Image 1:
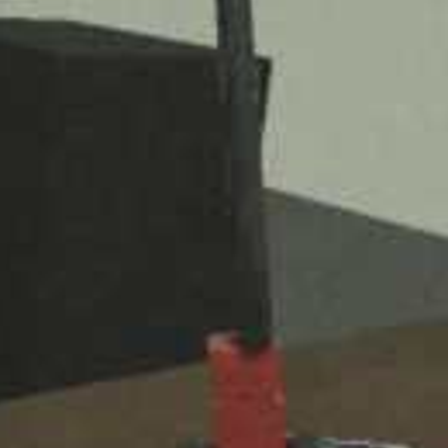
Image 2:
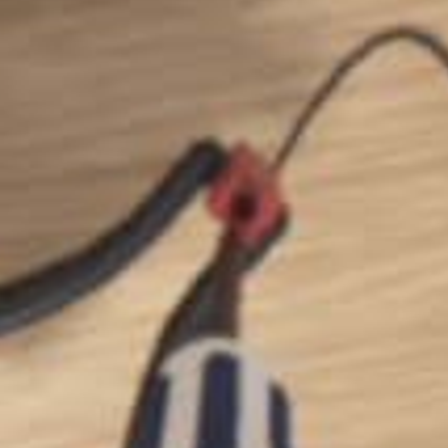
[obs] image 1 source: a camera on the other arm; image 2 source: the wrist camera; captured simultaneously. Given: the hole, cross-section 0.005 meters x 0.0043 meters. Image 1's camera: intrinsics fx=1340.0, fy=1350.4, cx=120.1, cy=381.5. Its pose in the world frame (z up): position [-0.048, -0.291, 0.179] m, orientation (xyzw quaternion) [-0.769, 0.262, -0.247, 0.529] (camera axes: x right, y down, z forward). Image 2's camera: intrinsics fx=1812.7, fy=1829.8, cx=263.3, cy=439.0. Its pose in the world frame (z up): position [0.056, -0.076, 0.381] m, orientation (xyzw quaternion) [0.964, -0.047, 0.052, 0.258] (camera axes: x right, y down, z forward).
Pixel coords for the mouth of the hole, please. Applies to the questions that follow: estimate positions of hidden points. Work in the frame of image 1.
(242, 341)
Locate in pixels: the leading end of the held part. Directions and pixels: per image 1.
(256, 348)
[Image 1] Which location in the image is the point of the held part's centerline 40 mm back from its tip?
(234, 15)
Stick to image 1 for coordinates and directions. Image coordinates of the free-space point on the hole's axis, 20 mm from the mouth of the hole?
(231, 184)
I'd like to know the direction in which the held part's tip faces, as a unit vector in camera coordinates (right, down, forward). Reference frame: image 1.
[0.09, 0.96, 0.27]
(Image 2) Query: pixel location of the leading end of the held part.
(230, 239)
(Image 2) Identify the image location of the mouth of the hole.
(243, 207)
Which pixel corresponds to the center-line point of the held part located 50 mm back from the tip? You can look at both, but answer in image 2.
(223, 339)
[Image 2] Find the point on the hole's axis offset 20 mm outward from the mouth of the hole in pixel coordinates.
(241, 241)
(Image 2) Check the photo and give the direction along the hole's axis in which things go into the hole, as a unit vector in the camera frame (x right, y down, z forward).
[0.00, -0.35, 0.94]
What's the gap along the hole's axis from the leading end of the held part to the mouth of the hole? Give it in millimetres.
0.1 mm
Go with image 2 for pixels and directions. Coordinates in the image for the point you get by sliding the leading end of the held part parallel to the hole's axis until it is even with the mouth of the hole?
(230, 239)
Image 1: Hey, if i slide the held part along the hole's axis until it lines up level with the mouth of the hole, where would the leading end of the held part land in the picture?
(256, 349)
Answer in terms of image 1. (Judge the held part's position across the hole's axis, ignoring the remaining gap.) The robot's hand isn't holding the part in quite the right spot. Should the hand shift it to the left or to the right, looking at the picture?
It should shift it to the left.
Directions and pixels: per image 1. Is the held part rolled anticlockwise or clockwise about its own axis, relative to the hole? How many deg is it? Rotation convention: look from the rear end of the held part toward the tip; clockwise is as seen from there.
Hard to tell from this view: somewhere between 21.0 degrees clockwise and 14.0 degrees anticlockwise. A closer look or another angle would help.
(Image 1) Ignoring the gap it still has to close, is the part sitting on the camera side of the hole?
Yes
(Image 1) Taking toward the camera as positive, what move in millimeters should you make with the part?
-4.9 mm
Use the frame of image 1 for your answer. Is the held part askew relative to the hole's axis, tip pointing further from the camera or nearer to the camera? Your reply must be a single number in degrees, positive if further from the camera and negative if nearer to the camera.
0.0
